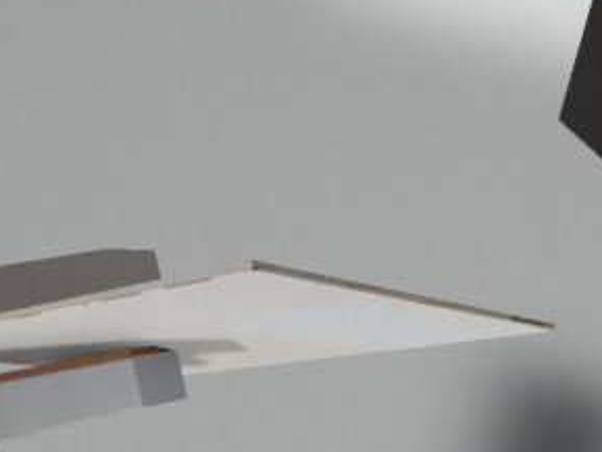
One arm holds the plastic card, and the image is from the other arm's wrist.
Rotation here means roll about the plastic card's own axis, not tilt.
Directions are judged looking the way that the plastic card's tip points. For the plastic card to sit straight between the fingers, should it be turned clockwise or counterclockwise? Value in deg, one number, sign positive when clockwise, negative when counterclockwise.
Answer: 12
